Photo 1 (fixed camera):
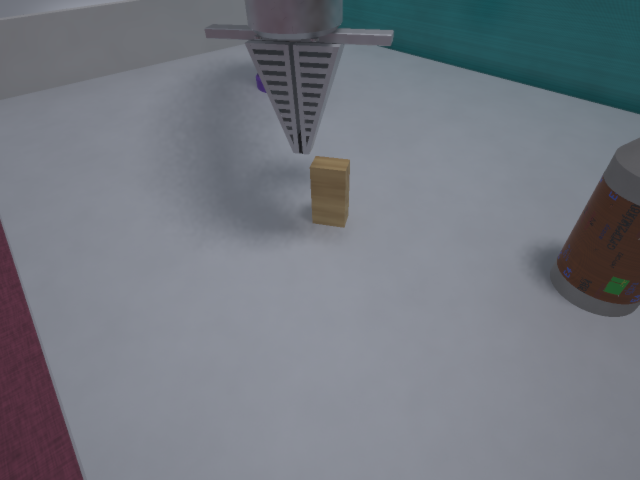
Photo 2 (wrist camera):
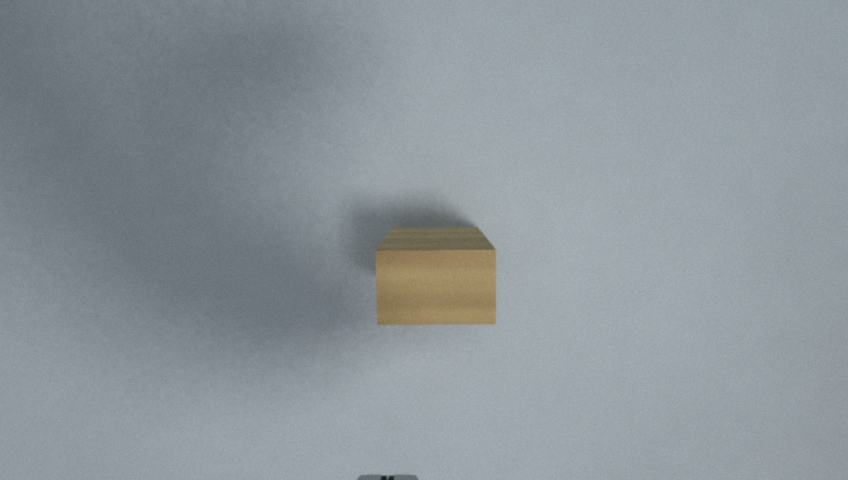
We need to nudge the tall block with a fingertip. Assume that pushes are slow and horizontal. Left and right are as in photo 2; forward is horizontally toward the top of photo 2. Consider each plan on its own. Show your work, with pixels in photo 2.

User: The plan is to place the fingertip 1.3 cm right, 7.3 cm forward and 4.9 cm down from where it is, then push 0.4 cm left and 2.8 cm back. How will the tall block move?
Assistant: Center of mass: (435, 268)
Path: (445, 163) to (432, 260)
The push is 4.7 cm up, and the edge of the base is 1.0 cm past the center of mass.
Tipping takes table friction over about 0.2, and most tables have more.
Answer: It starts to tip over.

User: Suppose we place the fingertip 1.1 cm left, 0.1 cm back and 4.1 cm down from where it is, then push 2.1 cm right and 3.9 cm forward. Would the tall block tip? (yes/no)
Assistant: Center of mass: (435, 268)
Path: (359, 424) to (432, 290)
The push is 5.5 cm up, and the edge of the base is 1.2 cm past the center of mass.
Tipping takes table friction over about 0.2, and most tables have more.
Answer: yes
